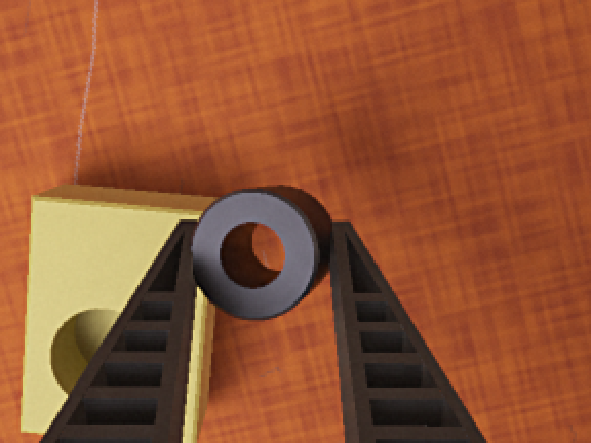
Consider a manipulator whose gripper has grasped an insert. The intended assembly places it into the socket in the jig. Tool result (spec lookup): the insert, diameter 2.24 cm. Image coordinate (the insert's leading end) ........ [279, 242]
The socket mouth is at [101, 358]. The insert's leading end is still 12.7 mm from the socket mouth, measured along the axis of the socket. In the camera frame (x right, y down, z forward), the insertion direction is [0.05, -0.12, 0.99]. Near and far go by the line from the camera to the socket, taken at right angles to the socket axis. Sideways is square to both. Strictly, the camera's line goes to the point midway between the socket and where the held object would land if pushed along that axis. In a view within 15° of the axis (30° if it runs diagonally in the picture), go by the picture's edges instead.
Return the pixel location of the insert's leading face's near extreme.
[307, 192]
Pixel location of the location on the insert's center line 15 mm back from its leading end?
[263, 250]
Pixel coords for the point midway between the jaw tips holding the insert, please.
[264, 242]
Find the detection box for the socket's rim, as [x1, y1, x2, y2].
[50, 308, 153, 409]
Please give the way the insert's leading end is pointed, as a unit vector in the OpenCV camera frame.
[0.22, -0.03, 0.97]
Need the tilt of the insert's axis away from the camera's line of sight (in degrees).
12.8°
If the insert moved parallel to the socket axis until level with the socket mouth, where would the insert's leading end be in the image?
[281, 230]
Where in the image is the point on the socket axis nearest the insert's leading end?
[85, 379]
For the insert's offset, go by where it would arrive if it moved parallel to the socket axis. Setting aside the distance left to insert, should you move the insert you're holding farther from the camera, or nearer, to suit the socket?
Farther
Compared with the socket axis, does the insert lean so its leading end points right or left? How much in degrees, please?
right, 11.3°
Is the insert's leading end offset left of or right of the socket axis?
right
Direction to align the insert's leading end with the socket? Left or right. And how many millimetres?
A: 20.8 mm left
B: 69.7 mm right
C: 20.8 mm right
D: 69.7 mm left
A
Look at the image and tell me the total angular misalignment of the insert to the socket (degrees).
11.3°
